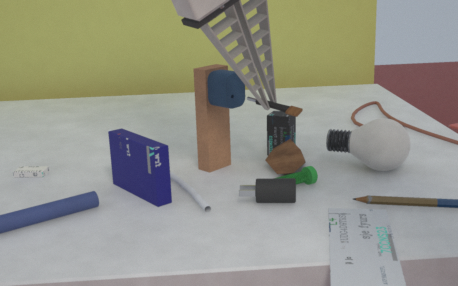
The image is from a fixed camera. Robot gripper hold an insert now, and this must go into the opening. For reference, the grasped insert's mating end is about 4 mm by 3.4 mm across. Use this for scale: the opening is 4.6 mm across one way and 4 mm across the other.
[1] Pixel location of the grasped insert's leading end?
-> [247, 98]
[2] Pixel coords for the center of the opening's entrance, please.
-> [232, 96]
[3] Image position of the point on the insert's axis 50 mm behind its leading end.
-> [286, 109]
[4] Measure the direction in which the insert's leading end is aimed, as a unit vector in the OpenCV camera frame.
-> [-0.74, -0.26, 0.62]
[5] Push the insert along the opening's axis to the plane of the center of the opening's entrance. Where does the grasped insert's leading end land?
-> [232, 95]
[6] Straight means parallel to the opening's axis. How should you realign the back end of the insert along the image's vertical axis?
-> Tilt it up
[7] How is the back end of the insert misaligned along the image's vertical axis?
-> Tilted down
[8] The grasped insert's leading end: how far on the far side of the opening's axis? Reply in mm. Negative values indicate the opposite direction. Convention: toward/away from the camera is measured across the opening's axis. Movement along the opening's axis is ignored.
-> 0.2
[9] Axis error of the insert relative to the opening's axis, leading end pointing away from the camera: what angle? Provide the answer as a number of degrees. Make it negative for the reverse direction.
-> -2.7
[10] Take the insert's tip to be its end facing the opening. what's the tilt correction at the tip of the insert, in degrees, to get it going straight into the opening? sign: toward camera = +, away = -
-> -2.7°
